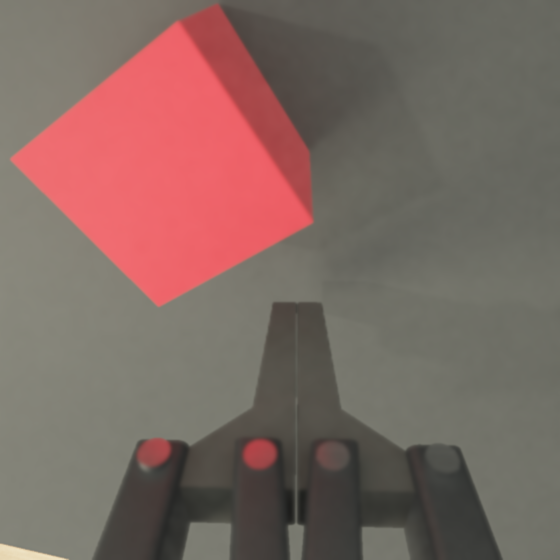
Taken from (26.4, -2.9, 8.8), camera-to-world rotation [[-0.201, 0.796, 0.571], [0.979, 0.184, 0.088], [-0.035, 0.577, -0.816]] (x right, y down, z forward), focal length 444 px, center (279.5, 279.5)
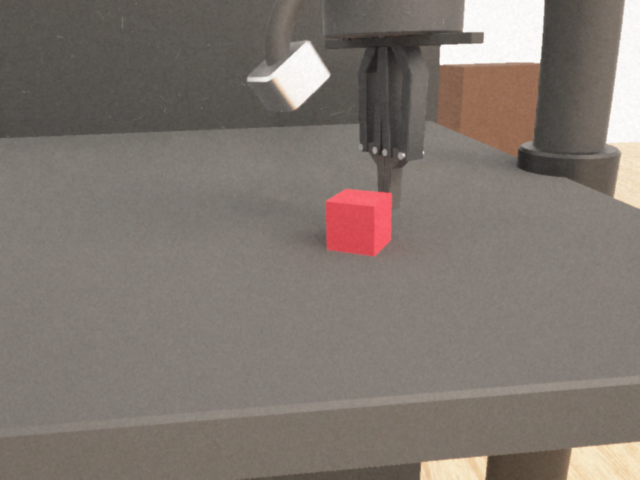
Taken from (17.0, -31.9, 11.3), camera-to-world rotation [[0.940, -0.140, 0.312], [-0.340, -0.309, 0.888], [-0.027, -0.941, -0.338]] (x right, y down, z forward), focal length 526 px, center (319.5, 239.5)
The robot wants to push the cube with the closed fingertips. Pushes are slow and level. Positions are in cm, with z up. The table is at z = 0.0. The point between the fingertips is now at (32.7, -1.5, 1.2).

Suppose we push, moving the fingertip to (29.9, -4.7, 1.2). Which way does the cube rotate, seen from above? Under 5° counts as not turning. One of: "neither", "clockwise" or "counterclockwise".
clockwise

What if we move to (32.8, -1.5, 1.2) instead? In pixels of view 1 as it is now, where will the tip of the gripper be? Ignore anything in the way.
(296, 322)

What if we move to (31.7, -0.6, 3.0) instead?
(359, 351)

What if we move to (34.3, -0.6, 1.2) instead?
(315, 376)

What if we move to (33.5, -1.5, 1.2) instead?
(288, 347)

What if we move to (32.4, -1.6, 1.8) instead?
(293, 325)
